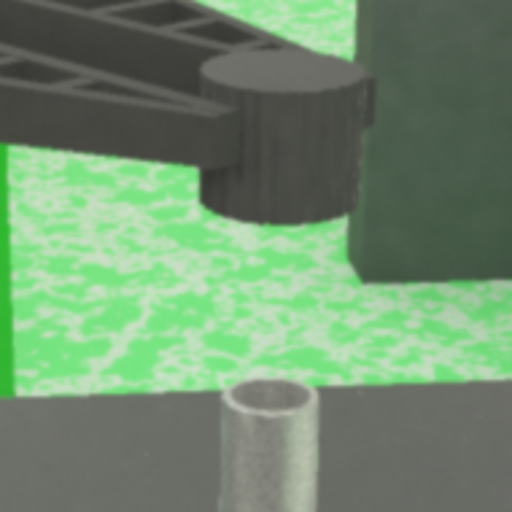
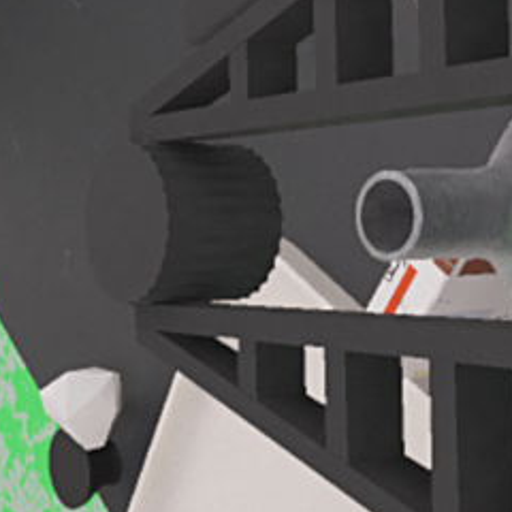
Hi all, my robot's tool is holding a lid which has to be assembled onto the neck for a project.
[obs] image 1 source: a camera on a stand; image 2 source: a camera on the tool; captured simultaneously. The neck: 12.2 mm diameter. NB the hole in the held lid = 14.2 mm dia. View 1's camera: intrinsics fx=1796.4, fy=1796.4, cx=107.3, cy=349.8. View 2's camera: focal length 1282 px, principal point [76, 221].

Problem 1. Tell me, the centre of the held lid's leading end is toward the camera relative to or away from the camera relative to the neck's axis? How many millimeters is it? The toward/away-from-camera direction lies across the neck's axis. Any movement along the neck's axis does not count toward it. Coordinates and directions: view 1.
away, 0.1 mm
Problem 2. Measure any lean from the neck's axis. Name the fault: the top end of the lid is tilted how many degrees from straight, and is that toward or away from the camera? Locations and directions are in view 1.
2 degrees toward the camera
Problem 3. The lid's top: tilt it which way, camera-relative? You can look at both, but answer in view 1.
Away from the camera.
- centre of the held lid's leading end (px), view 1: [277, 199]
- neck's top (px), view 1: [270, 394]
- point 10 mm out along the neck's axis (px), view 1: [272, 319]
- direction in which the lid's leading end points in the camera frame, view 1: [0.00, 0.91, 0.40]
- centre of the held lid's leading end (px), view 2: [234, 222]
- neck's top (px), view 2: [386, 216]
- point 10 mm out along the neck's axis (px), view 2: [329, 217]
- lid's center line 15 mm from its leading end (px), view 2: [130, 222]
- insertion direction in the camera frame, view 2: [0.86, -0.02, 0.51]
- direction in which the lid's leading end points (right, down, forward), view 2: [0.88, 0.00, 0.48]
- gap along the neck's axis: 25.3 mm
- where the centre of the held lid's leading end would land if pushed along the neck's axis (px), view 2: [385, 218]
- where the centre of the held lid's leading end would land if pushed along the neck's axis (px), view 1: [273, 394]
